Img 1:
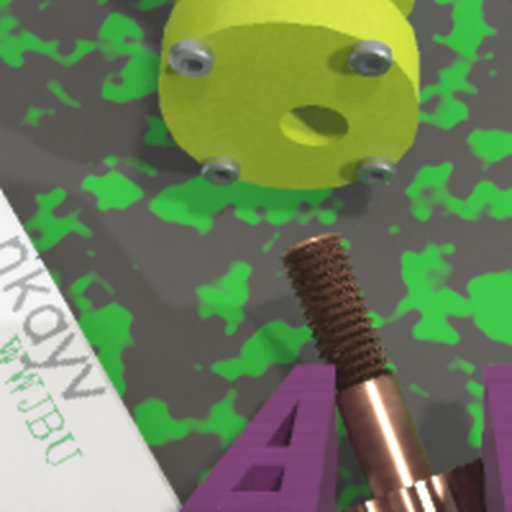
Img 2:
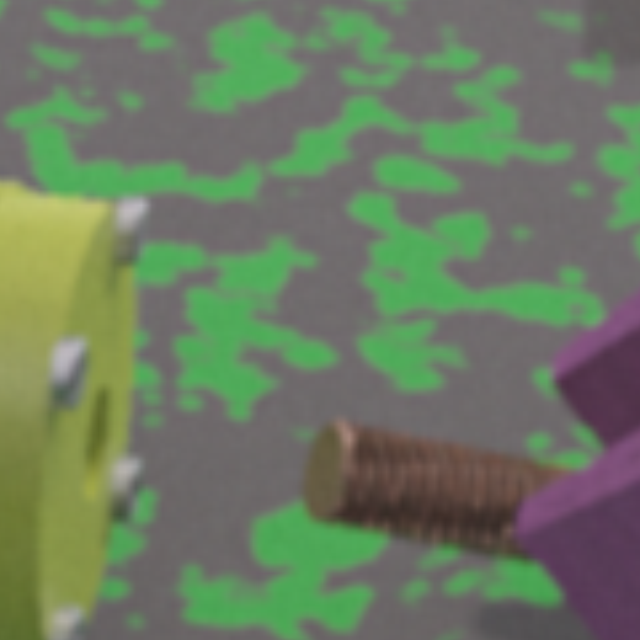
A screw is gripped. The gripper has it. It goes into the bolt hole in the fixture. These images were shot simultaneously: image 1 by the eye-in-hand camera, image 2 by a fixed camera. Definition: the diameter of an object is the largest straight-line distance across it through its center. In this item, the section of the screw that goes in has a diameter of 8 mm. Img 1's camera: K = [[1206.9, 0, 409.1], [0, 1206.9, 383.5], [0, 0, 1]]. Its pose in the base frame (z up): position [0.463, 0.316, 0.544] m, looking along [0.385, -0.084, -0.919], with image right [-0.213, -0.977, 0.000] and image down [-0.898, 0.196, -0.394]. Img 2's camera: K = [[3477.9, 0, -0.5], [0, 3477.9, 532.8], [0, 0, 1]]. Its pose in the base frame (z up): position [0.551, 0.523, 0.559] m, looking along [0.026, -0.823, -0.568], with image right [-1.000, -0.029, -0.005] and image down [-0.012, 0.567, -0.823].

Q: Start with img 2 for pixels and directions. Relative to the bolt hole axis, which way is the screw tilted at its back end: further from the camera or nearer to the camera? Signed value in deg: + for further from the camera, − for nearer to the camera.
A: 28
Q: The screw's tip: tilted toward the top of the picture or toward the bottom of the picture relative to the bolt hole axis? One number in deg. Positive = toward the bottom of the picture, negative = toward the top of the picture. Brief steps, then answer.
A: Tip at (322, 471)
10 mm back along its center line: (447, 495)
If it were straight, that would be at (460, 489)
The difference has a component of 7.8 px toward the bottom of the picture
At about 13.77 px/mm, that's 7.8 / 13.77 = 0.6 mm
Its back end leans asin(0.6 / 10) = 3° that way, so its tip points toward the top of the picture
So: -3
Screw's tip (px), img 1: (310, 244)
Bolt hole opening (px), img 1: (314, 126)
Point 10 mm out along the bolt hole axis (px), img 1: (312, 195)
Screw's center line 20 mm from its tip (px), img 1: (371, 403)
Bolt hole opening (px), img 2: (97, 441)
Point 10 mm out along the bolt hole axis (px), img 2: (231, 459)
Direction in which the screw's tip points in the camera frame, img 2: [-0.94, -0.17, -0.29]
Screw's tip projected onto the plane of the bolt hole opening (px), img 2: (97, 441)
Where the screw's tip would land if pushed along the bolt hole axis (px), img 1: (314, 126)
